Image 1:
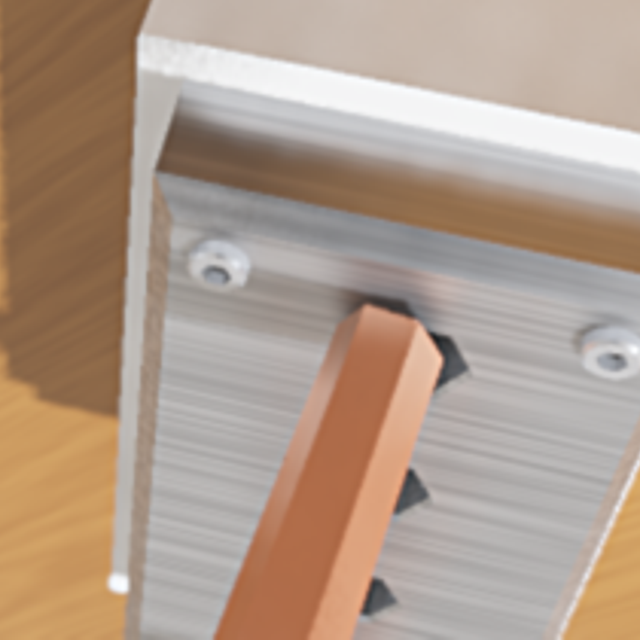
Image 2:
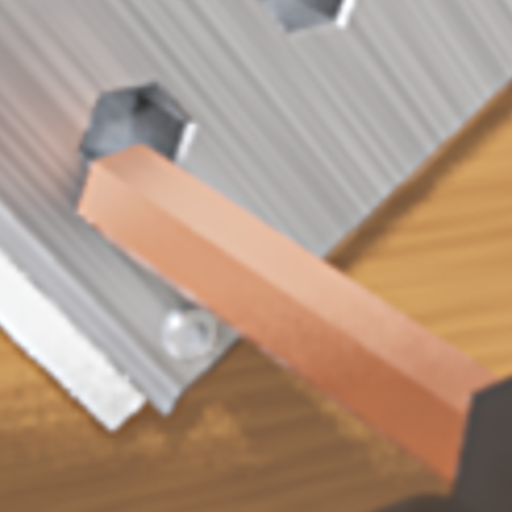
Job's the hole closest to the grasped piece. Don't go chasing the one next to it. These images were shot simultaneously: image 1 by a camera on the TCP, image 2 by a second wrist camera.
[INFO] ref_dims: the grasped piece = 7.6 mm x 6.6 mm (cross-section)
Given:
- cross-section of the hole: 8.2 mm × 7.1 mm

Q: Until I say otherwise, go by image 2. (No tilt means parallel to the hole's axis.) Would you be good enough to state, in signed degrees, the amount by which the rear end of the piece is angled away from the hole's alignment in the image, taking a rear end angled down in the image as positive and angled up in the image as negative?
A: +7°
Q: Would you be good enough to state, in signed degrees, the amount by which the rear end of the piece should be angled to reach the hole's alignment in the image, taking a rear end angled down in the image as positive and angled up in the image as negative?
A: -7°
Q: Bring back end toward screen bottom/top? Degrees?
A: Toward screen top, 7°
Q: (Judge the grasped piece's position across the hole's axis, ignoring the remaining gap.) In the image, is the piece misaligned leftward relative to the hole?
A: Yes
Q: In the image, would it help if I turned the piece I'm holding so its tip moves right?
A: Yes
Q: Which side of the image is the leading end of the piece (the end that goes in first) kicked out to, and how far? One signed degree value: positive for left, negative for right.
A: 7°
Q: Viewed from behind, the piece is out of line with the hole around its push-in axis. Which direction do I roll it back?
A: Clockwise
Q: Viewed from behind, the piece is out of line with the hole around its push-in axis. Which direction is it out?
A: Counterclockwise
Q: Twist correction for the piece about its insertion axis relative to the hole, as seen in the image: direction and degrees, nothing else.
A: clockwise 4°
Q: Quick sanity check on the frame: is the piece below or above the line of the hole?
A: Below
